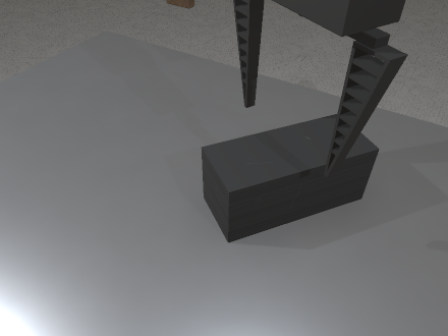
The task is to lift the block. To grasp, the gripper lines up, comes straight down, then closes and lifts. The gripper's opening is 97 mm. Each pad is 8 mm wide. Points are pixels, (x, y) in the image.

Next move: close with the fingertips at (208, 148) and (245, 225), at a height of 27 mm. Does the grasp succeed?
Yes
